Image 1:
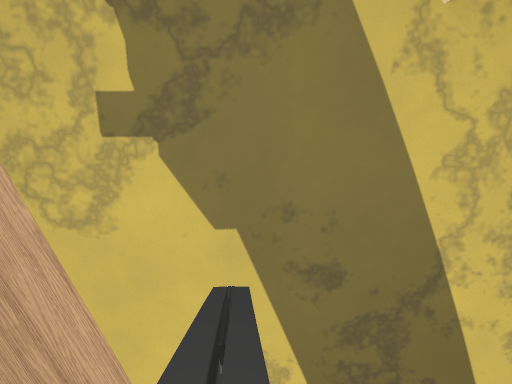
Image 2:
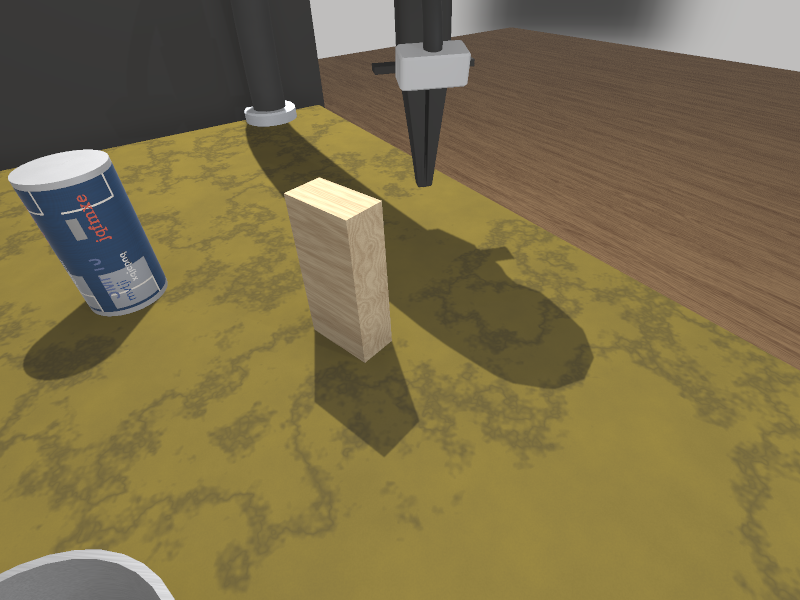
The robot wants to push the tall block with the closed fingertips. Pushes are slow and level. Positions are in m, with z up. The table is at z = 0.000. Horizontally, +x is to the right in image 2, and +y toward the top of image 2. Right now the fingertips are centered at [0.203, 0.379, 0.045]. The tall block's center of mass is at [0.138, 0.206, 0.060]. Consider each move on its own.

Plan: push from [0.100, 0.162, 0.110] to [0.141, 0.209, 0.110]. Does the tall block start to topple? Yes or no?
Yes

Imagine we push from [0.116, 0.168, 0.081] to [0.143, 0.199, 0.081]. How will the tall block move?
It starts to tip over.
